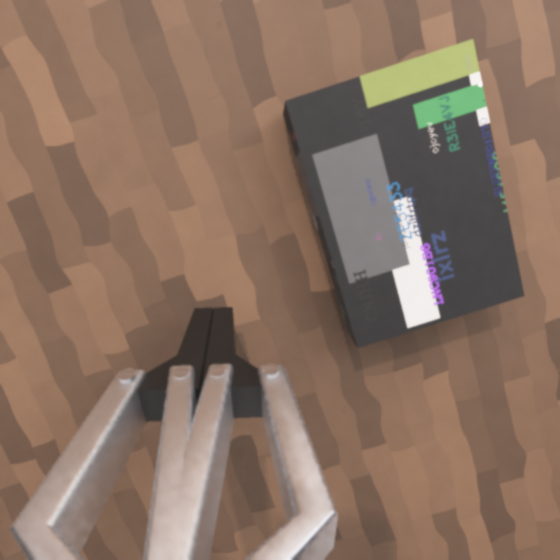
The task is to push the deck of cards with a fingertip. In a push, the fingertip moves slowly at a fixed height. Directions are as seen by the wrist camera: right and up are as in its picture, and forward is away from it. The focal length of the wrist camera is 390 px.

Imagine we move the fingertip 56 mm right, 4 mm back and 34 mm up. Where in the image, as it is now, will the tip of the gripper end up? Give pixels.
[368, 229]

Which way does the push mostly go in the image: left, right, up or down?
right

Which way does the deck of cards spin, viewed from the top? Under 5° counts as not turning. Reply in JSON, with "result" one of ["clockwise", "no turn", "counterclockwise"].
{"result": "no turn"}
